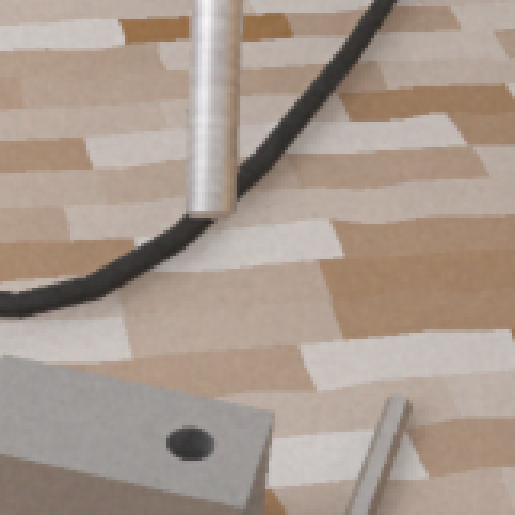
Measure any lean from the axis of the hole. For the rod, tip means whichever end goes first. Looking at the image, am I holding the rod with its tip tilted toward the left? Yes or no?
No
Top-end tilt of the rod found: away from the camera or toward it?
The top end is tilted 35° away from the camera.
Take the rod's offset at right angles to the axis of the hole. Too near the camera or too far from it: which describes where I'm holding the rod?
Too near the camera.
